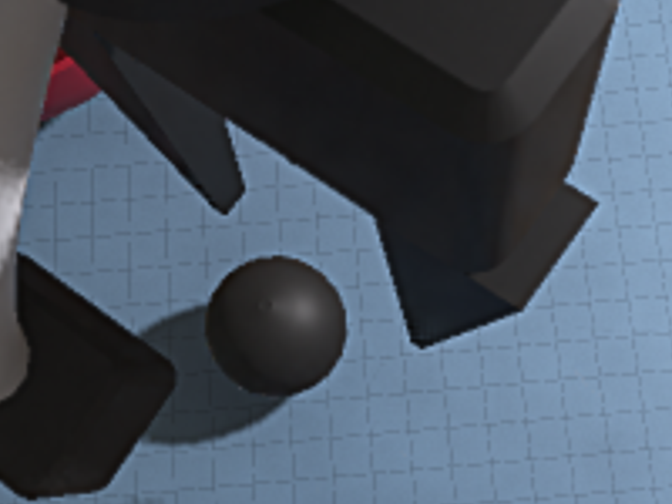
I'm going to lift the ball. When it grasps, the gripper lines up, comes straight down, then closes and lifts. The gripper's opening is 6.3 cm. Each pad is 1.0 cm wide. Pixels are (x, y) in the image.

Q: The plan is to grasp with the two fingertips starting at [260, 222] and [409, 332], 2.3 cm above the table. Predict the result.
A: A finger catches its edge, and pushes it aside.
